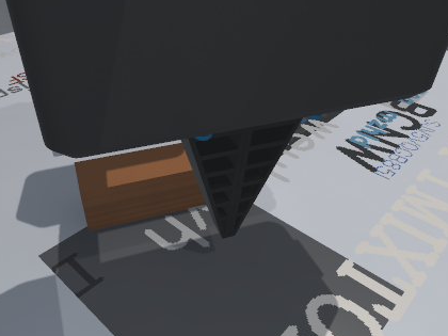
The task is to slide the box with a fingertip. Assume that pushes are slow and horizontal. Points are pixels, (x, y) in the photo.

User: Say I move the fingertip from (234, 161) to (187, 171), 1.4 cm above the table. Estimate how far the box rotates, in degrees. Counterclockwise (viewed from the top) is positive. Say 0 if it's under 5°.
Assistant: 0
